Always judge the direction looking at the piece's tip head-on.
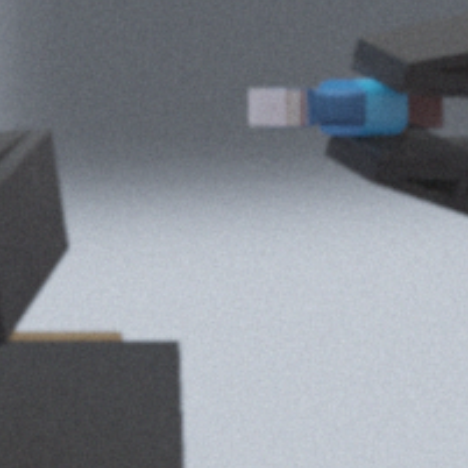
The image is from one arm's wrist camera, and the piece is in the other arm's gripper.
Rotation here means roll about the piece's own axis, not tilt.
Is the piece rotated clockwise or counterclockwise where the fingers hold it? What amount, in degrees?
Counterclockwise, 21 deg

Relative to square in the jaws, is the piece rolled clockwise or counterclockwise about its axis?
Counterclockwise

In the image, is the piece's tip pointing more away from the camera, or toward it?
Toward
